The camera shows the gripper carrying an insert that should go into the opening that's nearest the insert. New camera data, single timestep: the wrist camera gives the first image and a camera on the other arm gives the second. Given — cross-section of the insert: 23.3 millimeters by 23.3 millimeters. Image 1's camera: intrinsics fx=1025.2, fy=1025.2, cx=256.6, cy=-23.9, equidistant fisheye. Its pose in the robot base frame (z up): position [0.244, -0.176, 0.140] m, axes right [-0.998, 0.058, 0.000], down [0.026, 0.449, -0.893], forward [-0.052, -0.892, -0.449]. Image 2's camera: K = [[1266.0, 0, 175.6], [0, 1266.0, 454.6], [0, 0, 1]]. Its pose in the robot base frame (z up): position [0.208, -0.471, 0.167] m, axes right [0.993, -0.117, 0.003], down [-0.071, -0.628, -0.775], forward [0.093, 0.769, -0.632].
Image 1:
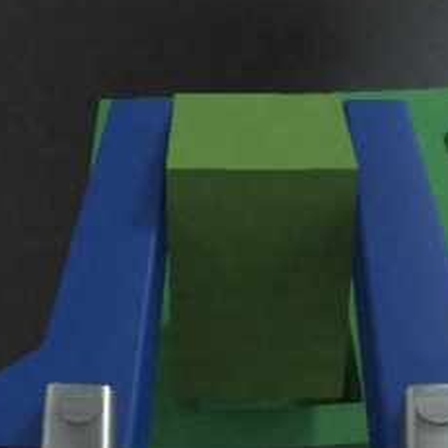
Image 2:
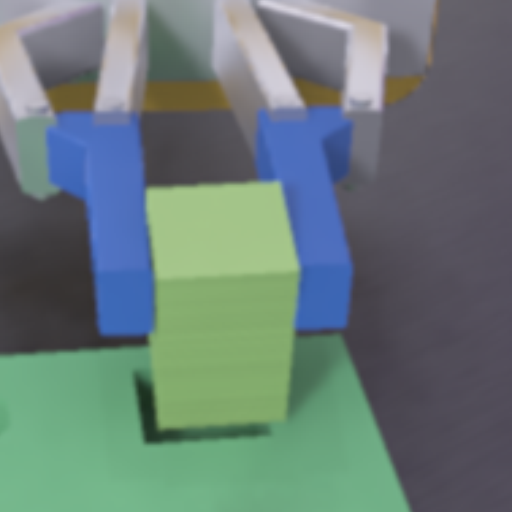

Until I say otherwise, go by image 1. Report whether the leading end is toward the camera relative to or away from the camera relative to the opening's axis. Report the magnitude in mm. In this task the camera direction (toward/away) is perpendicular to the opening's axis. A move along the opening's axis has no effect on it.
toward, 3 mm
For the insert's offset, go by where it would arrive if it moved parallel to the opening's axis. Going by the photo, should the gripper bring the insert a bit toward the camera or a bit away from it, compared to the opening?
A bit away from the camera, 3 mm.
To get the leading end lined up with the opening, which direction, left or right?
right
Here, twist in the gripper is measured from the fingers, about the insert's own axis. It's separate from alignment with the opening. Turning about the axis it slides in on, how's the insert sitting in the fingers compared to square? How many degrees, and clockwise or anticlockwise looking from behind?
2 degrees anticlockwise
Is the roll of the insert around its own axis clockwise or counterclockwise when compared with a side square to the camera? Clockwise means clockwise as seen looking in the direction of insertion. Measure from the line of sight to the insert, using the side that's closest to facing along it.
counterclockwise
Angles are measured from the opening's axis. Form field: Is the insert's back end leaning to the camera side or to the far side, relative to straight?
The back end leans 10° to the far side.
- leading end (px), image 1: (255, 349)
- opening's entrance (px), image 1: (276, 348)
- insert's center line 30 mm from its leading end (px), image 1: (258, 170)
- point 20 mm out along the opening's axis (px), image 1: (277, 251)
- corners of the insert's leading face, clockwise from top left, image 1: (179, 304), (327, 304), (342, 397), (172, 398)
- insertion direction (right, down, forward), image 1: [0.00, 0.89, 0.45]
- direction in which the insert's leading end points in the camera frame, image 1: [-0.02, 0.96, 0.28]
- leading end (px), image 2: (215, 379)
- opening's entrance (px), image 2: (200, 401)
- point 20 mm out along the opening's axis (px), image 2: (201, 311)
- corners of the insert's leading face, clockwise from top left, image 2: (149, 339), (268, 332), (285, 420), (158, 429)
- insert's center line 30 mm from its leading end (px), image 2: (219, 257)
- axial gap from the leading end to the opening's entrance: 3 mm
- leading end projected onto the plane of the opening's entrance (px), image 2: (215, 391)
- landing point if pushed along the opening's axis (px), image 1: (255, 362)
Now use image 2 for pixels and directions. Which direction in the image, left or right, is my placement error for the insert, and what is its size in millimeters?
Right, 3 mm
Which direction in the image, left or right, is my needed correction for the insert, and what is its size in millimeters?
Left, 3 mm
